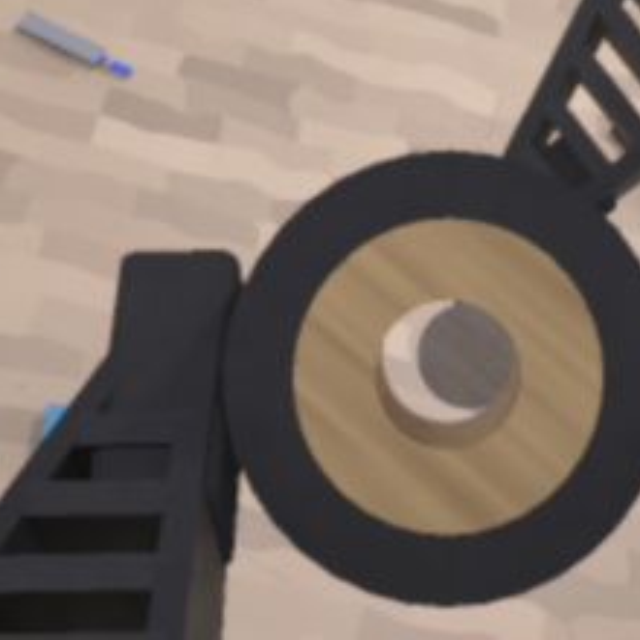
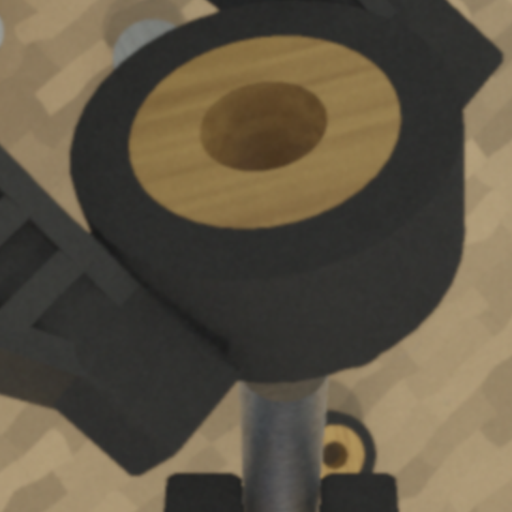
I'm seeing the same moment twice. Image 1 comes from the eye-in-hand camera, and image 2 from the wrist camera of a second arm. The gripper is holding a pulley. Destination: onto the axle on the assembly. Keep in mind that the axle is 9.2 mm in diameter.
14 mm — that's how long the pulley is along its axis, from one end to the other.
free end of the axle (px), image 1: (469, 355)
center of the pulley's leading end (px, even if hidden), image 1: (448, 353)
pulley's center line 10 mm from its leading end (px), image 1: (448, 368)
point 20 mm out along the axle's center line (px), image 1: (447, 353)
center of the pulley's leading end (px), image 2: (286, 239)
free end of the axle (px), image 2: (283, 363)
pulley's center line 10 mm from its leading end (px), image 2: (270, 159)
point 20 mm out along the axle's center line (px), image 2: (286, 230)
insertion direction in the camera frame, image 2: [-0.01, 0.64, 0.77]
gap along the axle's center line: 18.8 mm
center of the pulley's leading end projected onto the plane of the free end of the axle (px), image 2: (283, 363)
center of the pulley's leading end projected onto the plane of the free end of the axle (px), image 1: (468, 355)

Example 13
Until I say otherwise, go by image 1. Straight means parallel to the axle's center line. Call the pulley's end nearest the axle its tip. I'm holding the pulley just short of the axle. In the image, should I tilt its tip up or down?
Down

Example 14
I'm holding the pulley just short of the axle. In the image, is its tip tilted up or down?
Up

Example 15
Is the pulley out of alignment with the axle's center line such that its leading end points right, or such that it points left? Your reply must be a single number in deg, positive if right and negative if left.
-6

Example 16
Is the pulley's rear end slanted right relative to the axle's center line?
yes

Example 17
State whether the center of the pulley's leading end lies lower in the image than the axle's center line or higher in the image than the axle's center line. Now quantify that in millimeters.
0.0 mm
